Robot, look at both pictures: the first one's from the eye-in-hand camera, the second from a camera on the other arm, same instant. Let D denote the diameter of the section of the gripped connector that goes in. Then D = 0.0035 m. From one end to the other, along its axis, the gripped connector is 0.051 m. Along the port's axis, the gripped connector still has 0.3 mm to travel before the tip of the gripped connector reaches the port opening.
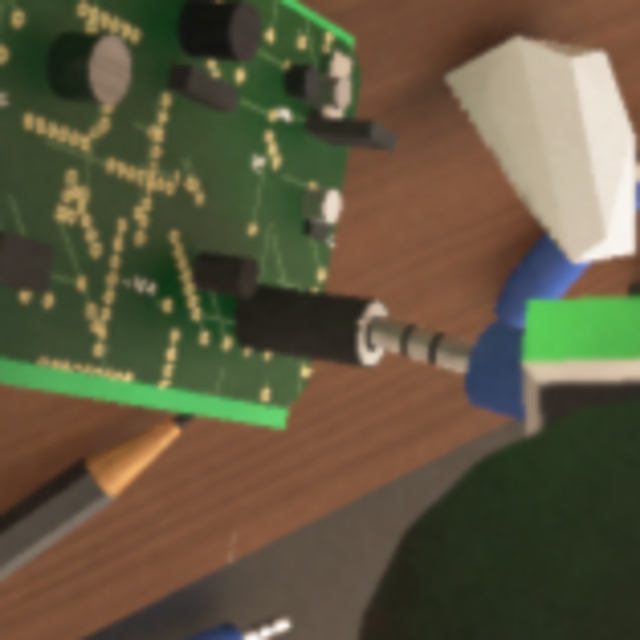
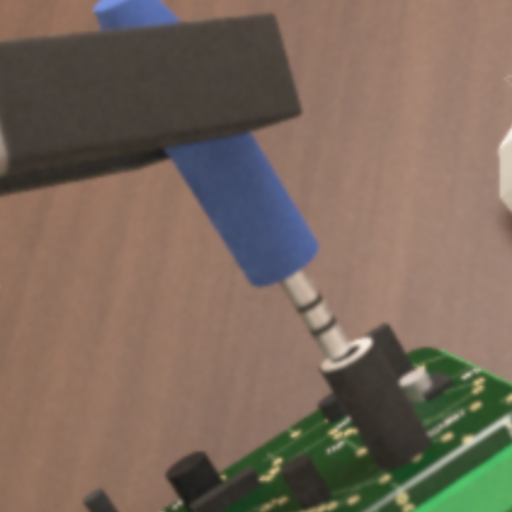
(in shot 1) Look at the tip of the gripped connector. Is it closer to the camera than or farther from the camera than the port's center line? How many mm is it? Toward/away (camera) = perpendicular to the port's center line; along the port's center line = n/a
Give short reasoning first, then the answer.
Shot 1: tip at (374, 329), port at (373, 333)
Shot 2: tip at (340, 353), port at (346, 354)
Let g be the gap along the axis, d the offset away from shot 1's camera, and s the offset downward in shot 1
s ≈ -0.5 mm
In shot 1 it looks 0.1 mm out along the axis: 0.9 g + 0.44 d = 0.1
In shot 2 it looks -0.6 mm across the axis (right is positive): 0.97 d + 0.23 s = -0.6
Solving: g = 0.4 mm, d = -0.5 mm
So: 0.5 mm closer
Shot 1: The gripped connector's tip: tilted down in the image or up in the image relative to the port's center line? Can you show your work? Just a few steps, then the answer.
Tip at (374, 329)
10 mm back along its center line: (454, 353)
If it were straight, that would be at (459, 341)
The difference has a component of 13.1 px down in the image
At about 9.37 px/mm, that's 13.1 / 9.37 = 1.4 mm
Its back end leans asin(1.4 / 10) = 8° that way, so its tip points up in the image
So: up
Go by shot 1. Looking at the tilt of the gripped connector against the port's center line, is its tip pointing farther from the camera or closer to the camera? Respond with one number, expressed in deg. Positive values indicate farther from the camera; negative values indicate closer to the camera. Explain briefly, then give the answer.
Tip at (374, 329)
10 mm back along its center line: (454, 353)
If it were straight, that would be at (459, 341)
The difference has a component of 1.9 px closer to the camera
At about 3.73 px/mm, that's 1.9 / 3.73 = 0.5 mm
Its back end leans asin(0.5 / 10) = 3° that way, so its tip points farther from the camera
So: 3
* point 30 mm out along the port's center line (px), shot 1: (634, 370)
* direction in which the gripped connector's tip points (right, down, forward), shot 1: [-0.89, -0.26, 0.37]
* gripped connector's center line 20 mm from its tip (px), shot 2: (258, 222)
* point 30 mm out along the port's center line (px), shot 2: (220, 141)
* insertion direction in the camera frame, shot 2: [0.43, 0.82, 0.38]
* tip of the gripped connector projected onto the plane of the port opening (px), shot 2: (341, 356)
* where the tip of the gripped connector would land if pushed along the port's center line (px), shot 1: (372, 328)
